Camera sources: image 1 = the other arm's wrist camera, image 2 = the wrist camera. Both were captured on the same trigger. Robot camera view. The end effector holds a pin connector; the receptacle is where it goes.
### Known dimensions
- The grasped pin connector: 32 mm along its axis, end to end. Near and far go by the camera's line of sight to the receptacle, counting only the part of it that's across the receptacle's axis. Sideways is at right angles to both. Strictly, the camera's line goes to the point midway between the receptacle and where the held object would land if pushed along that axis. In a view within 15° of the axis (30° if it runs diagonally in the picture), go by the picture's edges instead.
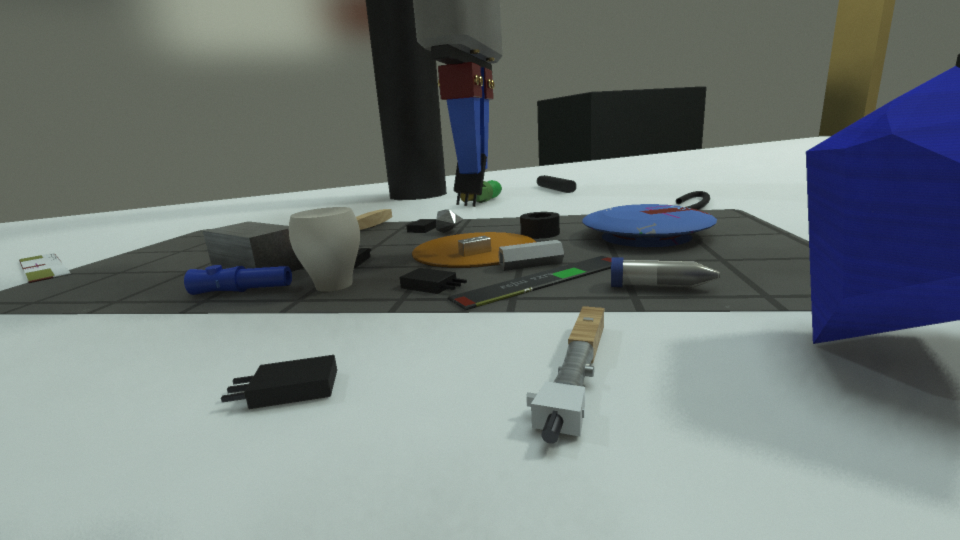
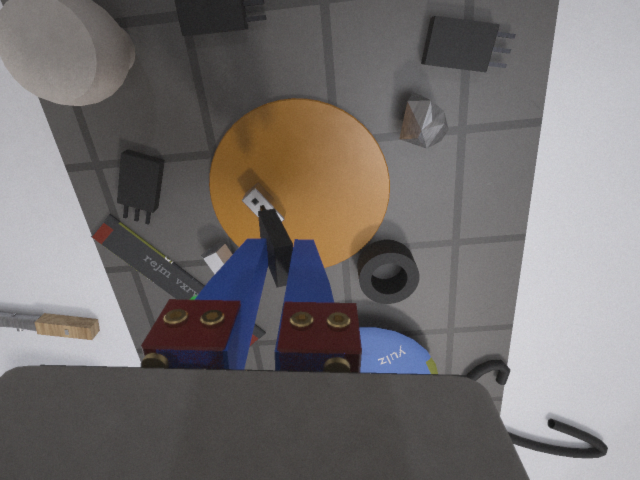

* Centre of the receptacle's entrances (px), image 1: (474, 239)
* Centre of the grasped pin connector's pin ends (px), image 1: (465, 205)
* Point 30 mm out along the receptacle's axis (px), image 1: (470, 189)
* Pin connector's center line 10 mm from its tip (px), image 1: (467, 189)
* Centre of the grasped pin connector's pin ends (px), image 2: (263, 218)
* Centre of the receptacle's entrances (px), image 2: (263, 210)
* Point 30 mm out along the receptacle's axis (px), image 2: (251, 241)
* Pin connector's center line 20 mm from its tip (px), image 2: (275, 247)
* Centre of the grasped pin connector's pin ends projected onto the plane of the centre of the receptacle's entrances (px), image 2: (269, 200)
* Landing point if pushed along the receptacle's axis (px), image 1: (468, 237)
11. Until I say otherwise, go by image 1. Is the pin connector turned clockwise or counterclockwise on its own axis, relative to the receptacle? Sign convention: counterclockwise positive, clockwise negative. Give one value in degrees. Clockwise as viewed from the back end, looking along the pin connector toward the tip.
-39
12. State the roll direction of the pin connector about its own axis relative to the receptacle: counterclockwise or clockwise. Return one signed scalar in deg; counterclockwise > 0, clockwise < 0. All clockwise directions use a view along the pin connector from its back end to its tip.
-39
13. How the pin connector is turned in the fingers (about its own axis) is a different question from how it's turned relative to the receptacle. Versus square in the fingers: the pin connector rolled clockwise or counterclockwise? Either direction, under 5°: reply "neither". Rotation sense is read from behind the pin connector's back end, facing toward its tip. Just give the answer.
neither
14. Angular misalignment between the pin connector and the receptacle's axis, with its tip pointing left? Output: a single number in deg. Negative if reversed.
12
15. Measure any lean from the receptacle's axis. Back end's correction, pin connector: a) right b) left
b
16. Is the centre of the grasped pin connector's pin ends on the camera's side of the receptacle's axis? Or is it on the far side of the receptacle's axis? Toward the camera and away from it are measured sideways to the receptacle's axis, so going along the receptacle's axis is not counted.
Far side
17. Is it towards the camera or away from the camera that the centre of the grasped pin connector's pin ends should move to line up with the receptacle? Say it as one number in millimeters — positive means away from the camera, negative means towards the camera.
-4.3
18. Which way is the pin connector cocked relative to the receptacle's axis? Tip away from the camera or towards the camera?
Towards
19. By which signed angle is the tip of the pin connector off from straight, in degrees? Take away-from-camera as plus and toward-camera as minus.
-18°
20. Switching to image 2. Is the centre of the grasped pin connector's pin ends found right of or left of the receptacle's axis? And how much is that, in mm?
1.1 mm right
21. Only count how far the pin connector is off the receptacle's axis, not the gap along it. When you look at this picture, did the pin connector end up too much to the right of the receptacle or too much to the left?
right
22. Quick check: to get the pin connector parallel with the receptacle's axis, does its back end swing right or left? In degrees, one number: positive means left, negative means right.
21
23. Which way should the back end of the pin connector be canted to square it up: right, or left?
It should be canted left.
